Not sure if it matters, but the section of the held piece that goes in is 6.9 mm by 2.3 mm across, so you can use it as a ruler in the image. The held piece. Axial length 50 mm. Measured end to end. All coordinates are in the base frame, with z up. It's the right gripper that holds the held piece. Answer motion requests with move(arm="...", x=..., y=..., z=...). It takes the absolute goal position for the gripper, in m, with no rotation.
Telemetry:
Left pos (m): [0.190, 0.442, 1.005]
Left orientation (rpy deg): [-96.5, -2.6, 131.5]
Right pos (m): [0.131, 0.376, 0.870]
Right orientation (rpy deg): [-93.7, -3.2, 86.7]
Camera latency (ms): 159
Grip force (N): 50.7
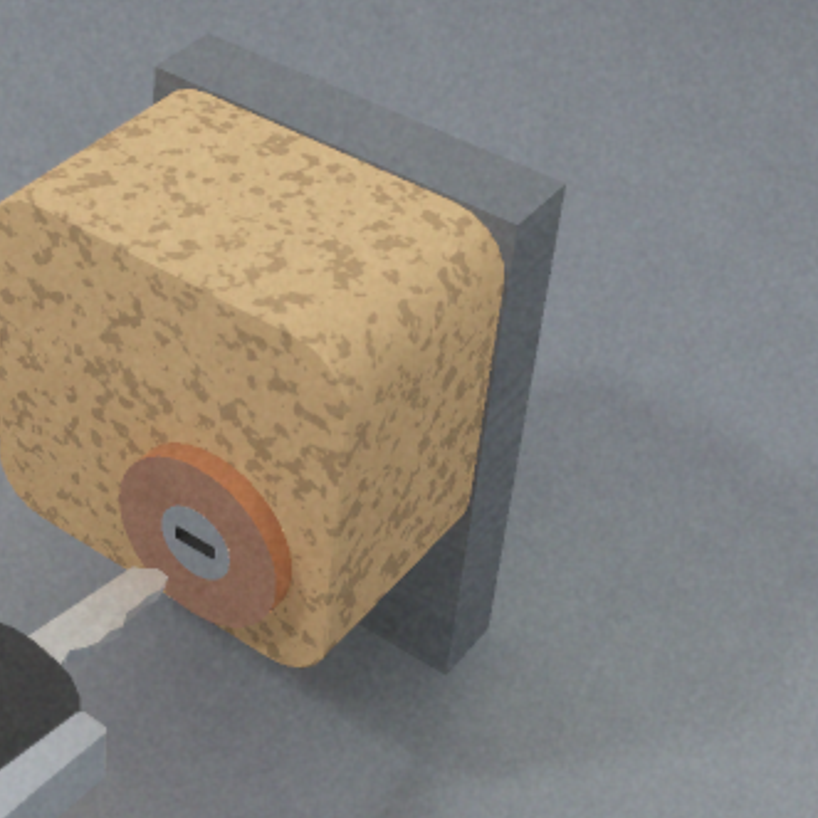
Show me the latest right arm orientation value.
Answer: [-93.7, -3.2, 86.7]

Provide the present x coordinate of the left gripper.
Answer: 0.190 m

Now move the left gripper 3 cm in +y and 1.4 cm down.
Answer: move(arm="left", x=0.190, y=0.472, z=0.991)
